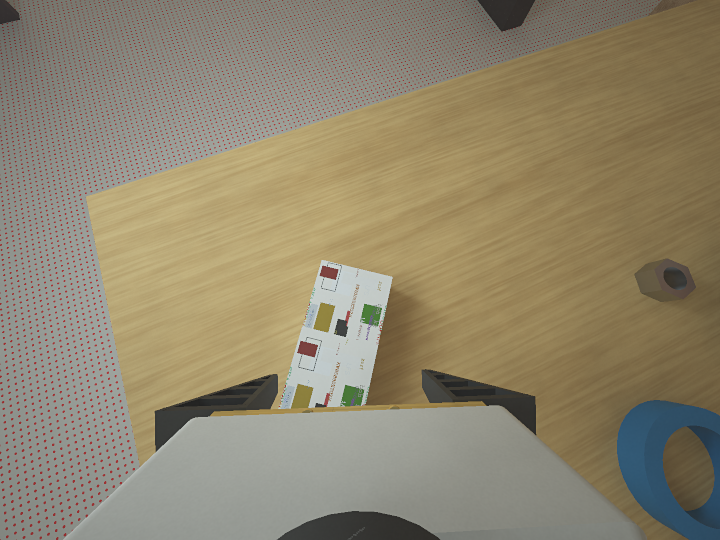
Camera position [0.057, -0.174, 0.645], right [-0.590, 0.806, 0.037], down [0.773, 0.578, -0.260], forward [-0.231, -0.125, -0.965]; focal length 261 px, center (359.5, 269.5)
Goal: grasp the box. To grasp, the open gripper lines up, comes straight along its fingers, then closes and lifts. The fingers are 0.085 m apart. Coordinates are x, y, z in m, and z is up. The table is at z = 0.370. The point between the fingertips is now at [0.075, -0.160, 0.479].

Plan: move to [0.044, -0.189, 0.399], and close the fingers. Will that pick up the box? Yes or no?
Yes

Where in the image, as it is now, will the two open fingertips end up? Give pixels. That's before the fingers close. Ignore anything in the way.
[298, 320] and [390, 317]

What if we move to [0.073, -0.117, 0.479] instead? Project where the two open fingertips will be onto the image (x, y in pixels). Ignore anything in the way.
[338, 429] and [485, 422]

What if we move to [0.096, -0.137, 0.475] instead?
[286, 439] and [434, 433]

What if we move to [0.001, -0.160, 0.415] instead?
[352, 299] and [446, 297]

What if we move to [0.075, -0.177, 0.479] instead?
[255, 364] and [397, 360]

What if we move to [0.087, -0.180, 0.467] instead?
[244, 376] and [380, 372]

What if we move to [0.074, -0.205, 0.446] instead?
[243, 336] and [360, 333]

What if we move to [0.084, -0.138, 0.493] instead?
[292, 429] and [454, 422]

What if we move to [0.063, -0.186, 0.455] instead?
[270, 339] and [391, 336]
